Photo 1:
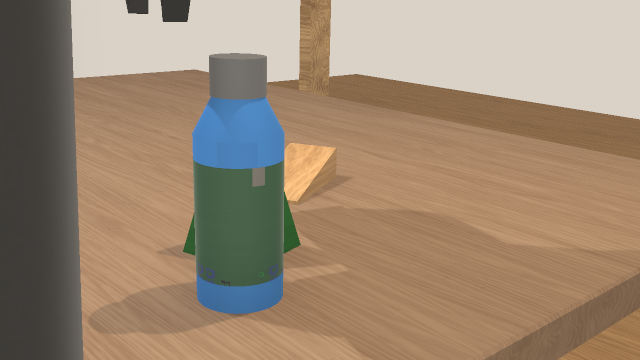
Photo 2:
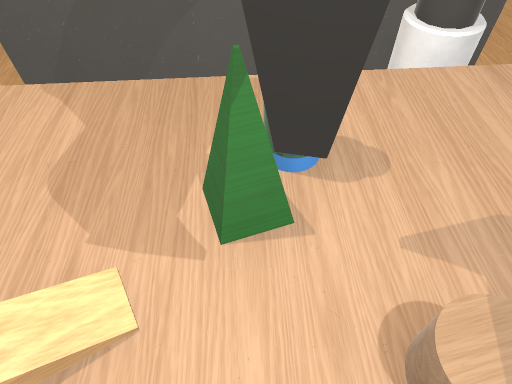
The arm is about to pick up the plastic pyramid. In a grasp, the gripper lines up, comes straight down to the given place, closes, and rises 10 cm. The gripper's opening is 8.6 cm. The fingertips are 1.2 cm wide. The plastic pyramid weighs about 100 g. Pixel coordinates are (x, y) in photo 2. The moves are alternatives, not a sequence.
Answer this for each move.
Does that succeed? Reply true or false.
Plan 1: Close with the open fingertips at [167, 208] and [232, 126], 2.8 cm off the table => false
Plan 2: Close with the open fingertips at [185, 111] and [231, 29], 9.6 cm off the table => false
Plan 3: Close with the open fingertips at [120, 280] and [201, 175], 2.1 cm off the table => false
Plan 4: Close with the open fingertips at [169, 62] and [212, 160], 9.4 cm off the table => false
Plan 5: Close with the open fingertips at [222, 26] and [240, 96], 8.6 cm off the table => false
